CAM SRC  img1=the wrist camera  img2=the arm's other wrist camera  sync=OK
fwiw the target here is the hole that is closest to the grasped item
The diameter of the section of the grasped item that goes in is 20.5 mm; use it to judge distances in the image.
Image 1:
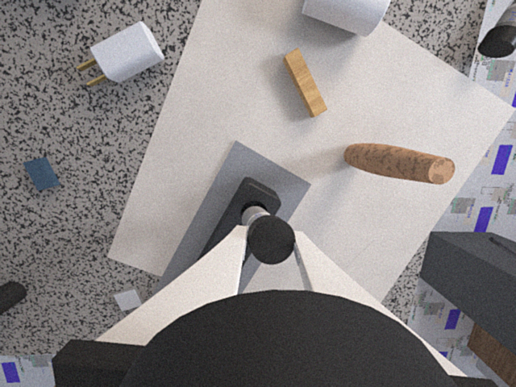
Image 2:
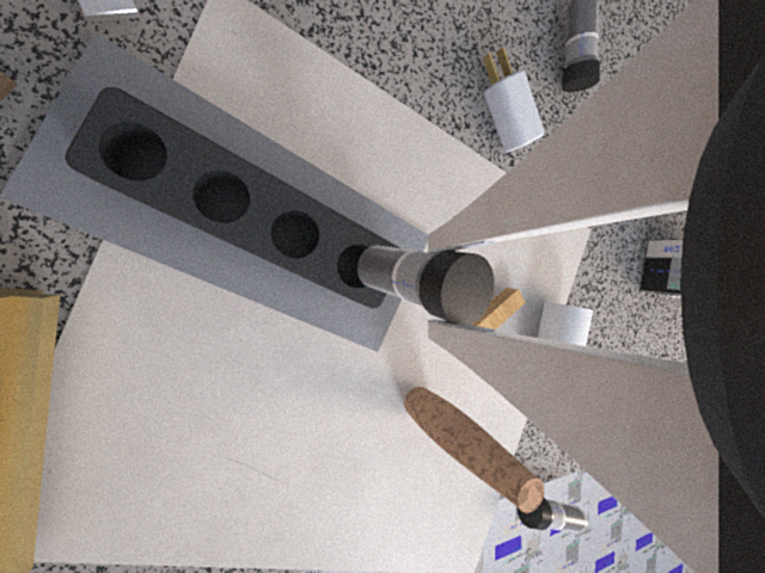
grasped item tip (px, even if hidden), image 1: (254,219)
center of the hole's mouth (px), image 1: (253,213)
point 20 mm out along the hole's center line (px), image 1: (255,222)
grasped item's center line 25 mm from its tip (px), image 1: (260,226)
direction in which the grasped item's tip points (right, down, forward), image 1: [-0.17, -0.09, 0.98]
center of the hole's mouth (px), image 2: (358,266)
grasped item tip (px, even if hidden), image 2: (375,266)
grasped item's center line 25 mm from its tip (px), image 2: (406,274)
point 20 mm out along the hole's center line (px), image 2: (371,267)
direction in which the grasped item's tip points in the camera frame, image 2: [-0.53, -0.18, 0.83]
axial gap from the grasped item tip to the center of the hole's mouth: 19.0 mm
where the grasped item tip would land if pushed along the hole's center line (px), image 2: (362,265)
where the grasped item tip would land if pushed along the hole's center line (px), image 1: (253,211)

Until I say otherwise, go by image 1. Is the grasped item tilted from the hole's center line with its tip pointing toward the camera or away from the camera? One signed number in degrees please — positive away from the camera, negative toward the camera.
9

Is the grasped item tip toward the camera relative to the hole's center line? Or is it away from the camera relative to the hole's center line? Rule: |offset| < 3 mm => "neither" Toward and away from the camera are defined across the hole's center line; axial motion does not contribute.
neither

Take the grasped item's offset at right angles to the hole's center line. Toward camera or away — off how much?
2.3 mm toward the camera.

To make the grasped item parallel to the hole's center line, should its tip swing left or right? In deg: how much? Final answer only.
8 degrees right

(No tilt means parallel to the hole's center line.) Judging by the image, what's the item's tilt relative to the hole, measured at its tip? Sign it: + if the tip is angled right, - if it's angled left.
-8°
